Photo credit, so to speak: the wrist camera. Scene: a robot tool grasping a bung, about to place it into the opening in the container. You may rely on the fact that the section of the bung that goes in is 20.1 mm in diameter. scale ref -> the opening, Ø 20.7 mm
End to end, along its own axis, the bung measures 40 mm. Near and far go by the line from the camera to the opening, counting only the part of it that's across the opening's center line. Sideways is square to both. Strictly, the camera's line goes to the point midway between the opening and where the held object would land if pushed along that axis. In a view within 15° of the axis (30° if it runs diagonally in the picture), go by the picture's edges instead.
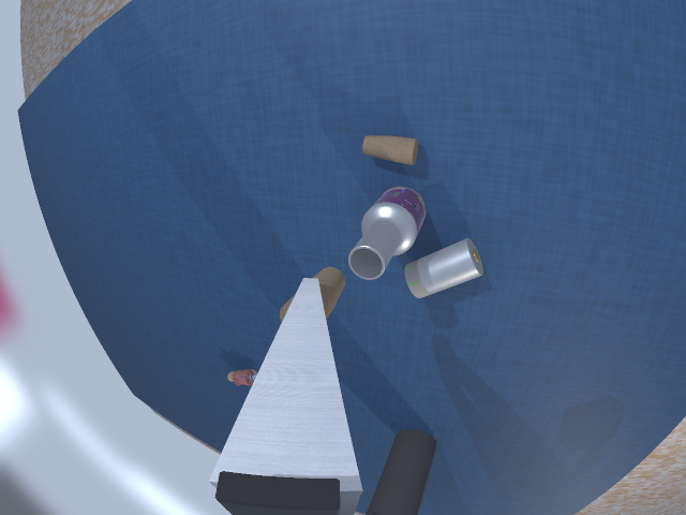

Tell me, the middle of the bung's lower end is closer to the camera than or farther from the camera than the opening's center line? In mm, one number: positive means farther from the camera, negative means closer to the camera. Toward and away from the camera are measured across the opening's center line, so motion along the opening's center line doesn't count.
+6.7

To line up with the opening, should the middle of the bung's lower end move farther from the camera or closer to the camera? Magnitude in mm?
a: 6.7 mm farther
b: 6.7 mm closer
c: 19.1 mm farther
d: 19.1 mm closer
b

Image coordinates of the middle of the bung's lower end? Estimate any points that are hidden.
(332, 278)

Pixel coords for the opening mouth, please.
(365, 263)

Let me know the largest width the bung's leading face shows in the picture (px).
27

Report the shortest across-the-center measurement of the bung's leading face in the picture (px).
21

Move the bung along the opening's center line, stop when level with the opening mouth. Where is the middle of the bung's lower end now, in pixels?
(347, 260)

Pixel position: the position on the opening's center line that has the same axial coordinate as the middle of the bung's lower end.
(353, 282)

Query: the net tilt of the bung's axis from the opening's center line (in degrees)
0
